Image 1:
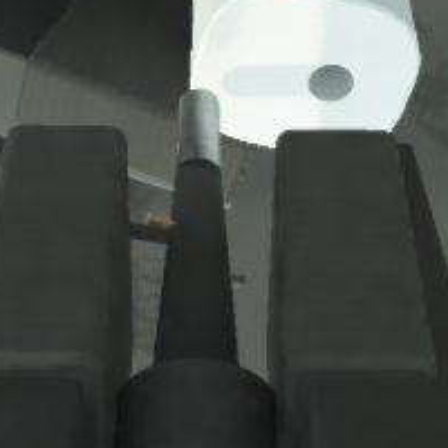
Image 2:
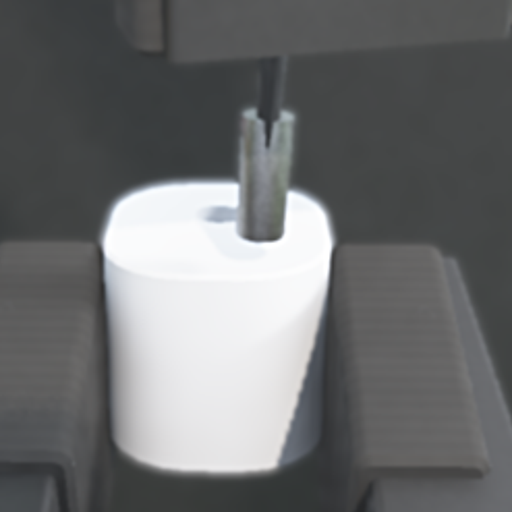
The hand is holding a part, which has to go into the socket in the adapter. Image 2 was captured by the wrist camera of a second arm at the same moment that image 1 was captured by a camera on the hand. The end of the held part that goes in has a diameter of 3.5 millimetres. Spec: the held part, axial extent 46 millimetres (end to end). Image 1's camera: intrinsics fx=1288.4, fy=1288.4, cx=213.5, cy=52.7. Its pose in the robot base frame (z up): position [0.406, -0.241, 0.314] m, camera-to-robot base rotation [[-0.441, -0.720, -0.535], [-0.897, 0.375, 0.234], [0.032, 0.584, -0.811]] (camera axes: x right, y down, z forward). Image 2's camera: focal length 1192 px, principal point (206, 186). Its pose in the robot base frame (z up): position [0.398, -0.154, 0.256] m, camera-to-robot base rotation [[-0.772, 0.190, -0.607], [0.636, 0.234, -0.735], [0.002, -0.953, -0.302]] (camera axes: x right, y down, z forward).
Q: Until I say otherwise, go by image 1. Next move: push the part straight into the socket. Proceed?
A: No. Tilt the part's rear end 3 degrees nearer to the camera, pivoting on its tip. Shift the part 11.4 mm to the right. Then push it straight in.
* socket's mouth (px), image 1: (330, 83)
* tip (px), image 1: (199, 103)
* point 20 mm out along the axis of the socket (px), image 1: (348, 242)
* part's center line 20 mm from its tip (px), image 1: (197, 279)
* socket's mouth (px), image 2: (219, 214)
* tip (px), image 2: (260, 235)
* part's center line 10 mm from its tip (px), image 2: (269, 97)
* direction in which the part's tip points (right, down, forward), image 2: [-0.05, 0.95, 0.32]
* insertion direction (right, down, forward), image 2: [0.00, 0.94, 0.34]
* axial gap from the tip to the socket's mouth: 2.8 mm
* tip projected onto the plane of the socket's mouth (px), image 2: (259, 271)
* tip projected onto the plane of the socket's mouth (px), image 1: (200, 84)
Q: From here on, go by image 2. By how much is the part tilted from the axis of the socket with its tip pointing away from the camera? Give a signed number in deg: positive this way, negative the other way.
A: -1
